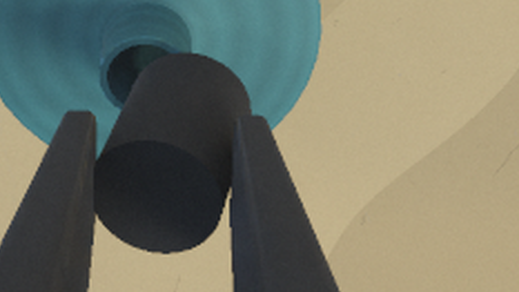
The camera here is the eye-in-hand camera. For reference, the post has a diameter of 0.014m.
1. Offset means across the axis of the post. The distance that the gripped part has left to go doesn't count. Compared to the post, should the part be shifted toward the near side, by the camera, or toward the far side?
Toward the near side, 2.2 mm.
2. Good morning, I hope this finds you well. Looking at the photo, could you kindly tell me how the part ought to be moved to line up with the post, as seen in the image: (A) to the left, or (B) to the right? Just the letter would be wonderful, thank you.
A
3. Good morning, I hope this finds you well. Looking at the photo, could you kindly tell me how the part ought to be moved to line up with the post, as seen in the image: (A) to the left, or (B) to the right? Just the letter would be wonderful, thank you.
A
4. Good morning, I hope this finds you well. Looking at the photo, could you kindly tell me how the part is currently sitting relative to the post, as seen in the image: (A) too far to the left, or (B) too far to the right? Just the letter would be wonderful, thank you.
B
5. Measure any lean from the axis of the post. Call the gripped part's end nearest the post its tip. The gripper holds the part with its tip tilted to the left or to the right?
The tip is tilted to the right.
